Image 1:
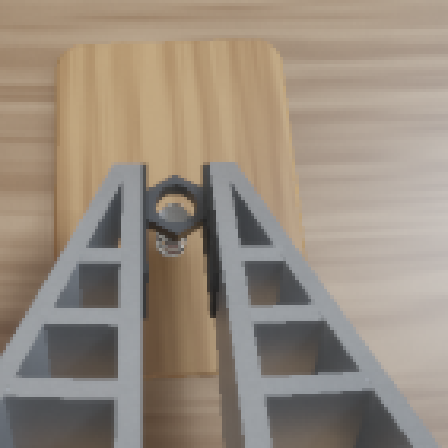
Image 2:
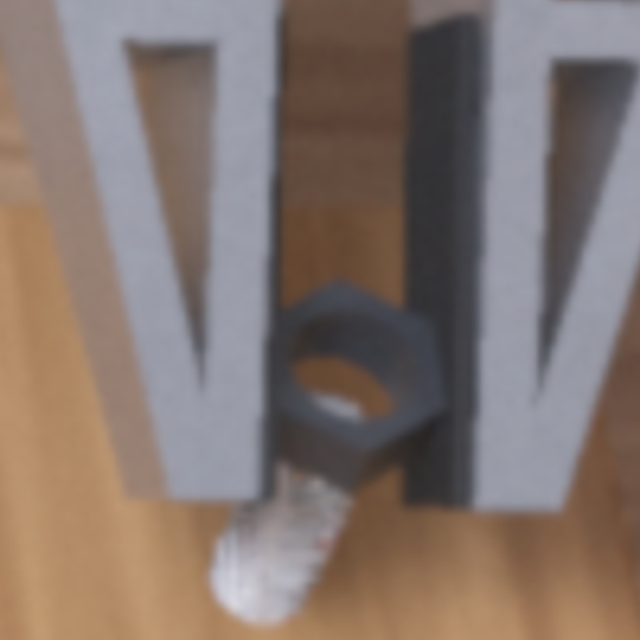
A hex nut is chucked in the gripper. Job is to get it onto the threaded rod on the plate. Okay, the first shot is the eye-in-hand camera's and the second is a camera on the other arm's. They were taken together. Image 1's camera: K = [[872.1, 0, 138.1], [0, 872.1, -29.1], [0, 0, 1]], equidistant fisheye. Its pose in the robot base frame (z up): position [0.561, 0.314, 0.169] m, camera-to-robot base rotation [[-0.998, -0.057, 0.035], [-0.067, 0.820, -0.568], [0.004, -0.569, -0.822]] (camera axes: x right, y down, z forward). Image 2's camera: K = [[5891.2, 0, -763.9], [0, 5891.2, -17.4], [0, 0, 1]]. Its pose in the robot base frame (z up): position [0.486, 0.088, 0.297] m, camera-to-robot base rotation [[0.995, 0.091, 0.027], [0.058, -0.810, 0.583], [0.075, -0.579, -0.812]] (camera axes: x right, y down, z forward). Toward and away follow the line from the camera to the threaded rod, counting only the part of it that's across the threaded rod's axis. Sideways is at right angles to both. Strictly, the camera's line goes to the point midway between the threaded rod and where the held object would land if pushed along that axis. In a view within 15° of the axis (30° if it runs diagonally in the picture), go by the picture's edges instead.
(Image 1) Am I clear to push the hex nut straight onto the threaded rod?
Yes. It's lined up and straight, so slide it straight on.
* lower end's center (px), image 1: (174, 213)
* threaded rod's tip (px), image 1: (174, 217)
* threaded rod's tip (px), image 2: (322, 436)
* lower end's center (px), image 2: (332, 411)
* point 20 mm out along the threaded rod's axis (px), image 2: (407, 242)
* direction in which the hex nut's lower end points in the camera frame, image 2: [-0.08, 0.58, 0.81]
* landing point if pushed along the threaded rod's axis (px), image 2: (322, 436)
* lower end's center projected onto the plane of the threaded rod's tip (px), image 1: (174, 217)
